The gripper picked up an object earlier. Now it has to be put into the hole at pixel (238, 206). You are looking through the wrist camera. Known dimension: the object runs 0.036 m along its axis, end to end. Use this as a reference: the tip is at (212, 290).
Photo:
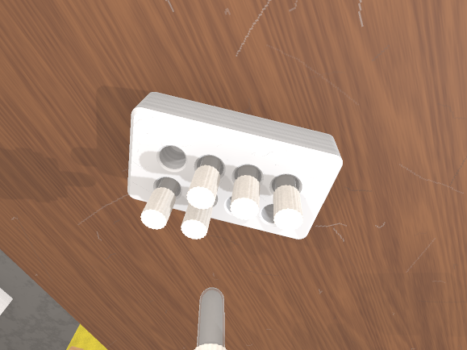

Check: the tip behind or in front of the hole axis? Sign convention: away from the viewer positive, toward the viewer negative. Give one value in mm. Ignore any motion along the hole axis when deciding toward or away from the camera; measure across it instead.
8
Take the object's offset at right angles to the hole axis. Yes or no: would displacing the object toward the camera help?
Yes
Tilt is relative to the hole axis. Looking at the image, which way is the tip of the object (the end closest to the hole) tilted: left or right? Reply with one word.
left
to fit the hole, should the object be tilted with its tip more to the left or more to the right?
right
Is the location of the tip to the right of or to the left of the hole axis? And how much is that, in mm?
5 mm left
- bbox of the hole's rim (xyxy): [226, 196, 251, 216]
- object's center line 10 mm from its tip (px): (211, 316)
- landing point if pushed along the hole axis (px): (225, 217)
